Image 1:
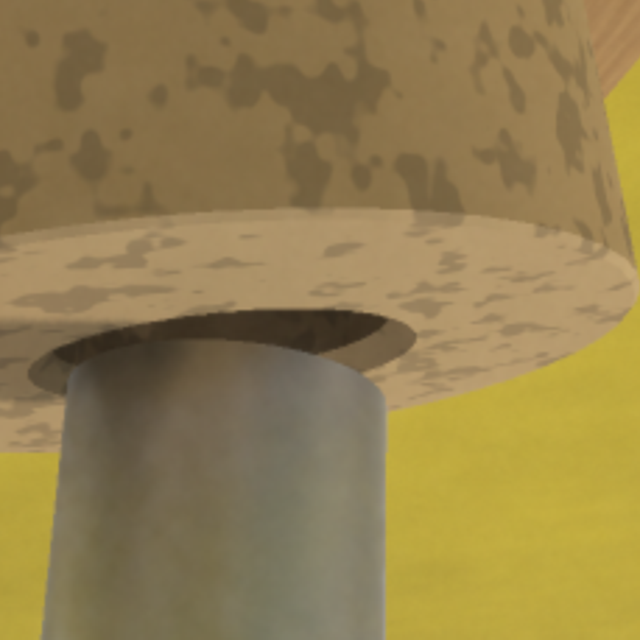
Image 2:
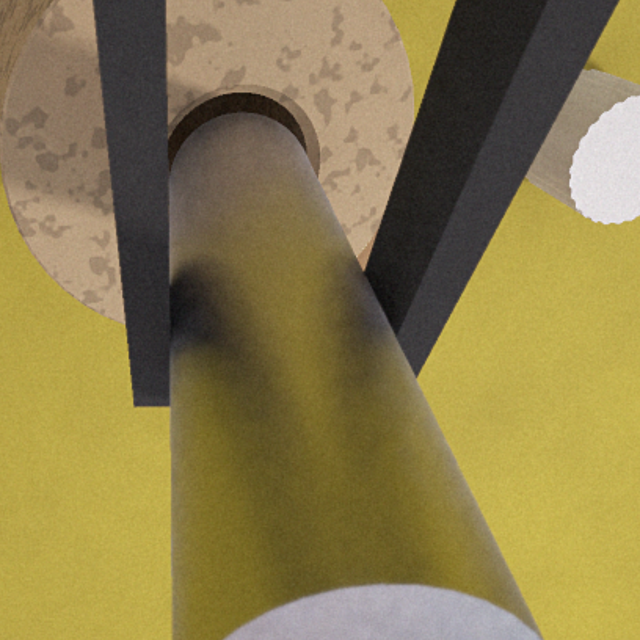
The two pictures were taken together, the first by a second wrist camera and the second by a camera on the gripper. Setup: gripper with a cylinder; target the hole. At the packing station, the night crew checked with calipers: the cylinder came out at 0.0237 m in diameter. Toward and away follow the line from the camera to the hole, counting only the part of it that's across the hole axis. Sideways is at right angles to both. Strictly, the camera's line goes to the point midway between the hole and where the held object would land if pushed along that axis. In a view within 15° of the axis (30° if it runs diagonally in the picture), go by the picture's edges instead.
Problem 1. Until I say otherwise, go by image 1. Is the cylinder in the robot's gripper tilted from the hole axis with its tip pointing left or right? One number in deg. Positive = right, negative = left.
9
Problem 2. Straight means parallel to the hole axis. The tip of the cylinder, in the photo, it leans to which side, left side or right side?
right
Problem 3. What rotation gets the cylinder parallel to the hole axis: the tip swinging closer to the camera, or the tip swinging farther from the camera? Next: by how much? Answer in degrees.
closer, 8°
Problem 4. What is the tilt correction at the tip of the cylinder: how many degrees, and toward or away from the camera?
8° toward the camera
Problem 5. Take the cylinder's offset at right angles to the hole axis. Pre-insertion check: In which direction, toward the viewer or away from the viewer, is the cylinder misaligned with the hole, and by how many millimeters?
Away from the viewer, 1 mm
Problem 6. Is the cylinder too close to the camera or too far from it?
Too far
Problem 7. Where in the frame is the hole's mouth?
(222, 359)
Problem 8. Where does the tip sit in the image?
(226, 398)
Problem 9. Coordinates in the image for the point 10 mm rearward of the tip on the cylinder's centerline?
(218, 541)
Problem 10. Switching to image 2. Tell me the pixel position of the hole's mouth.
(236, 173)
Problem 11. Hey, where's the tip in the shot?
(239, 186)
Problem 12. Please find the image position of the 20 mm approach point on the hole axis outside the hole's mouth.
(265, 227)
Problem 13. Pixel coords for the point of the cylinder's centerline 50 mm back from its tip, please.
(269, 313)
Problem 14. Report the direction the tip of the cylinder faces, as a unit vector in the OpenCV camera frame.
[-0.02, -0.55, 0.83]
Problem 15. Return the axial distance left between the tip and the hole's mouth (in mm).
3 mm
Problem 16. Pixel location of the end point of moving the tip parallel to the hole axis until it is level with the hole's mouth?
(236, 180)
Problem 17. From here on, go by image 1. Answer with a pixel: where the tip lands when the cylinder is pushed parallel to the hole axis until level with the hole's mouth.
(223, 362)
